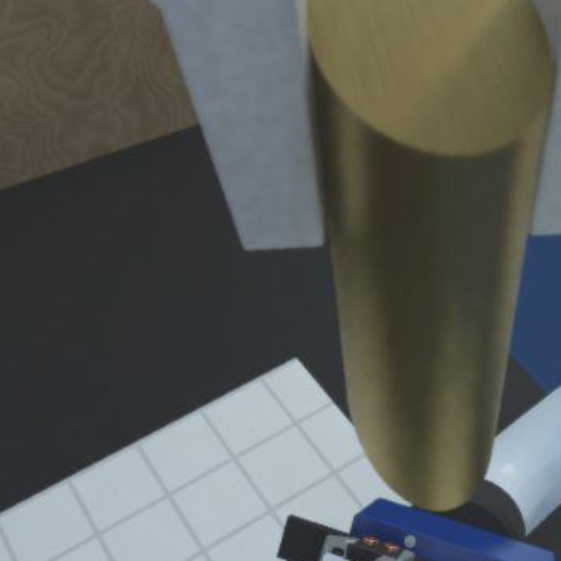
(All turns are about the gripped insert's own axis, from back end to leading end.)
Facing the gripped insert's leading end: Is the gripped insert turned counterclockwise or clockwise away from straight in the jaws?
Clockwise
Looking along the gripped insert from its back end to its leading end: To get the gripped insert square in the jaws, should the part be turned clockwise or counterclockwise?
Clockwise
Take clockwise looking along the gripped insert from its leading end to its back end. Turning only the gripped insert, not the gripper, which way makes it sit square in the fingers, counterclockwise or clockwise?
Counterclockwise
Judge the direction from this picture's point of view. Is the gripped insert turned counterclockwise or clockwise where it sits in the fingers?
Counterclockwise
